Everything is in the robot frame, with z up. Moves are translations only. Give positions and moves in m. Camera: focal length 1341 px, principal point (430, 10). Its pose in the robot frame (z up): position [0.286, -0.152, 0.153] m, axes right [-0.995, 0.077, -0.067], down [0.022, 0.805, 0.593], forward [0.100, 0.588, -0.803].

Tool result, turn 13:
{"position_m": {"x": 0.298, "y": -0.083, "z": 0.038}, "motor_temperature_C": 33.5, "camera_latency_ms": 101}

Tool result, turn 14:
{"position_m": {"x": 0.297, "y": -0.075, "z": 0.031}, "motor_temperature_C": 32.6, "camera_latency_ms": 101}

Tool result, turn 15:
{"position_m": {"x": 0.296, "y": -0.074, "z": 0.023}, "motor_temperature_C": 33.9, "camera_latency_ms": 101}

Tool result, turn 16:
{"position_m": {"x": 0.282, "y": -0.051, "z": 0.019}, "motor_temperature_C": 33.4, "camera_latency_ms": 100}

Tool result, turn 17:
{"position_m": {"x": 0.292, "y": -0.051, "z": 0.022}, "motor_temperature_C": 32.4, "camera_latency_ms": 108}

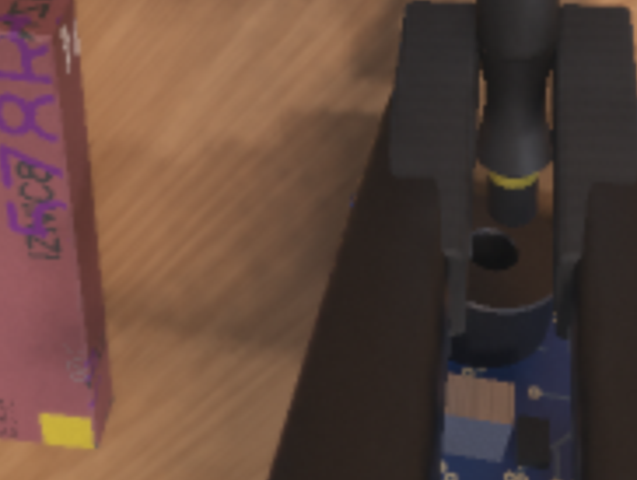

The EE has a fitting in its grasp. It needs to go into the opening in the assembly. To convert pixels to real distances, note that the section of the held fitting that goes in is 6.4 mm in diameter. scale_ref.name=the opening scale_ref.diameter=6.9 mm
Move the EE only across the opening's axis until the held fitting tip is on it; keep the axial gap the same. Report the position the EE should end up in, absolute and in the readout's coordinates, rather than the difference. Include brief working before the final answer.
Now at {"x": 0.292, "y": -0.051, "z": 0.022}
Move by {"x": 0.001, "y": 0.000, "z": -0.001}
x: 0.292 + 0.001 = 0.293
y: -0.051 + 0.000 = -0.051
z: 0.022 - 0.001 = 0.021
Final answer: {"x": 0.293, "y": -0.051, "z": 0.021}
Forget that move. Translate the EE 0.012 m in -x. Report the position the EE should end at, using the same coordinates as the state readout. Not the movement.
{"x": 0.280, "y": -0.051, "z": 0.022}
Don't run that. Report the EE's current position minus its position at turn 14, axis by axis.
{"x": -0.005, "y": 0.024, "z": -0.009}
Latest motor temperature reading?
32.4 C
